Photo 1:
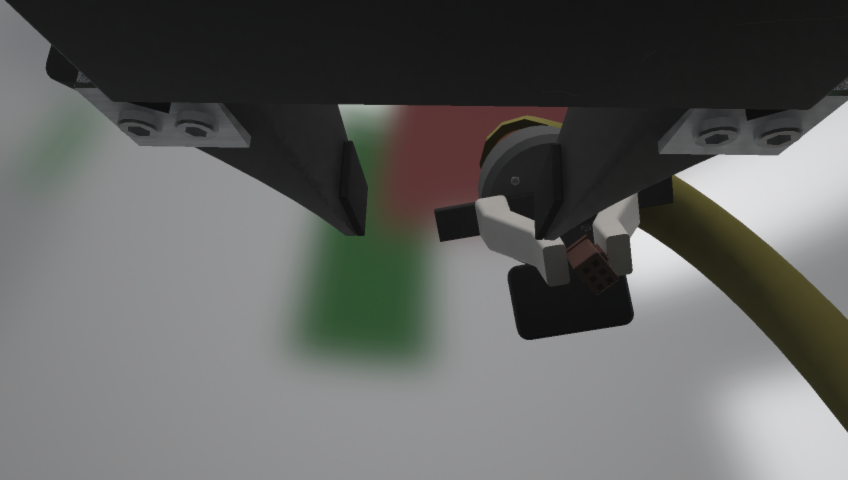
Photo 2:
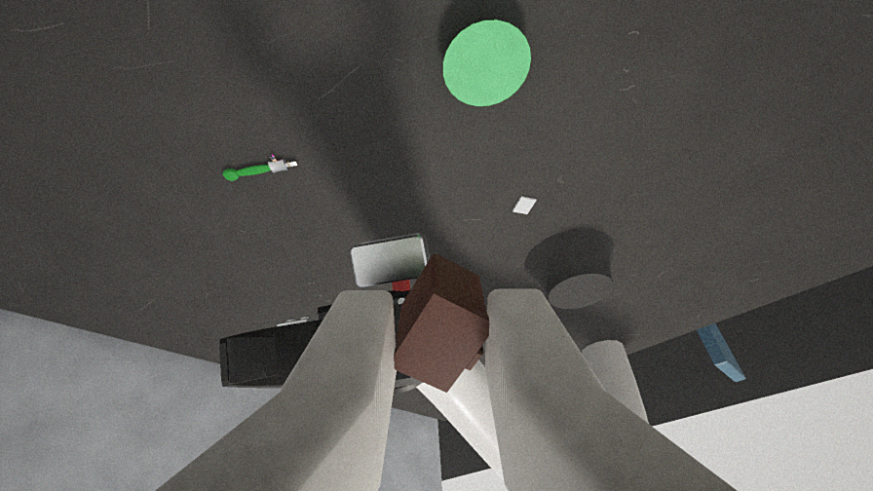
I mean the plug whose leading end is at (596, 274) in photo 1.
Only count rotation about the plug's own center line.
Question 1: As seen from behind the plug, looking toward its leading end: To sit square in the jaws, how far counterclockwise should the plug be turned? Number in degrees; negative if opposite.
30
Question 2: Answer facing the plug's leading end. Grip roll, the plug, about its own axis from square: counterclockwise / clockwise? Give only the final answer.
Counterclockwise
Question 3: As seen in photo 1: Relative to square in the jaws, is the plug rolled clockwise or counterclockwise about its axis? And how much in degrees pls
30° counterclockwise
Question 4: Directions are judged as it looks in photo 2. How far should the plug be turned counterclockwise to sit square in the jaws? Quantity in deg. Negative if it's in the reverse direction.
30
